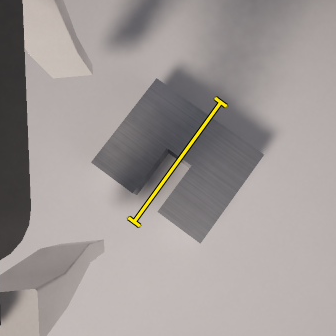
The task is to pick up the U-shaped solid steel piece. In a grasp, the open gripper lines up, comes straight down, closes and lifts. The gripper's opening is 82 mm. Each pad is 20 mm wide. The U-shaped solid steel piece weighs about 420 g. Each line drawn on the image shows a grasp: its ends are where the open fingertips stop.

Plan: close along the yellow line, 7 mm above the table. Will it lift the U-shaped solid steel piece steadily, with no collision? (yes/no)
yes
